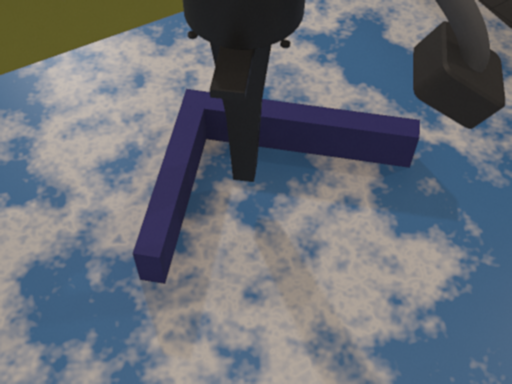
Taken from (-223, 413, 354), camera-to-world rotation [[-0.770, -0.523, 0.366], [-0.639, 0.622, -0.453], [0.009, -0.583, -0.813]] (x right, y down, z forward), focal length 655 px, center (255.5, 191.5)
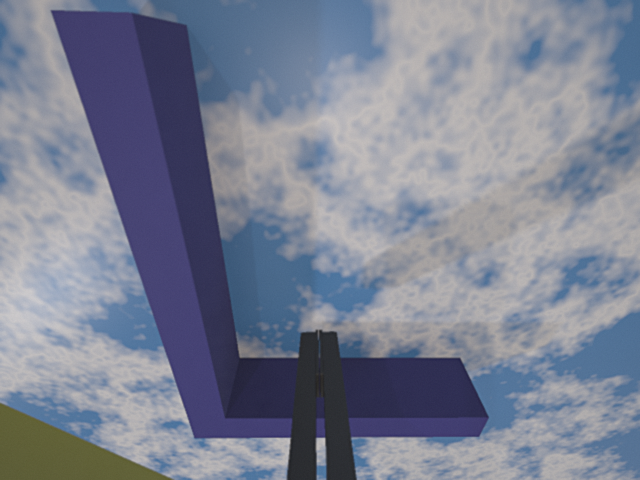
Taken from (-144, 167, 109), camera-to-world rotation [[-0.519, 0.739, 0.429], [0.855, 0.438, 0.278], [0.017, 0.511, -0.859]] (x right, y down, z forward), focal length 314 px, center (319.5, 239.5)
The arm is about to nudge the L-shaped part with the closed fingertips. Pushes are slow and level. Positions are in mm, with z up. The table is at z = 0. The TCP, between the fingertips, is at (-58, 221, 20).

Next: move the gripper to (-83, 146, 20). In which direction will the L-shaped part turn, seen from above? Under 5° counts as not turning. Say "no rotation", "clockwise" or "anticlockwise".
anticlockwise

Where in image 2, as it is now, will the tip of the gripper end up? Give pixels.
(152, 206)

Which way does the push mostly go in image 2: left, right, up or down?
left

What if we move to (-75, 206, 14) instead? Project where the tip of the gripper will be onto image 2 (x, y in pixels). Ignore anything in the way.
(309, 290)
